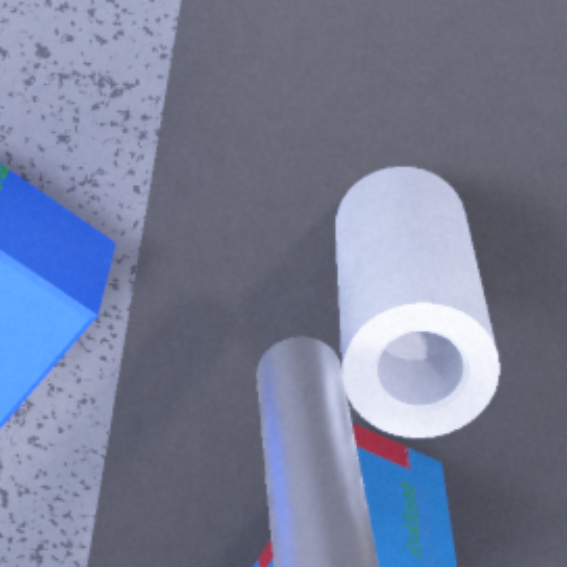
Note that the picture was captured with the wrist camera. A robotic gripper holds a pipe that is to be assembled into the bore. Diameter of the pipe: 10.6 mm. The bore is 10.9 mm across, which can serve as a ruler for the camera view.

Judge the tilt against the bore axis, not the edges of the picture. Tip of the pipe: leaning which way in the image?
Left
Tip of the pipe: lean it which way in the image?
Right
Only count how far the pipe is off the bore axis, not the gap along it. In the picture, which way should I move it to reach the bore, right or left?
right
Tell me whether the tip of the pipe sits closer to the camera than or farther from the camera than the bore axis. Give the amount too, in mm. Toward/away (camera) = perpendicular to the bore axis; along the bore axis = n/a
Closer, 1 mm
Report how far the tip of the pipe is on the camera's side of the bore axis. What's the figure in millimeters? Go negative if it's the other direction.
1
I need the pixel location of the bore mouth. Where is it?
x=420, y=371
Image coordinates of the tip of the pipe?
x=299, y=373
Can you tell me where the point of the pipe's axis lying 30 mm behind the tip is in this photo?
x=321, y=531
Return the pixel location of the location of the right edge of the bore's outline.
x=464, y=369
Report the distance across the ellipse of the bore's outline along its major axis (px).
87 px
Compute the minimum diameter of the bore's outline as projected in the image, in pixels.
74 px
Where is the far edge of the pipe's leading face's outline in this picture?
x=302, y=409
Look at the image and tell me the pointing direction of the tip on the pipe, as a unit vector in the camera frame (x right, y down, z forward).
[-0.08, -0.35, 0.93]
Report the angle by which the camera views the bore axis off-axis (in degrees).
33°
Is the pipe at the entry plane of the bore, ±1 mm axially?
Yes
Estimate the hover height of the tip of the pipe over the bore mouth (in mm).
1 mm
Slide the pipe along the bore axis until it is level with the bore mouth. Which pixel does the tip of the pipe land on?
x=299, y=371
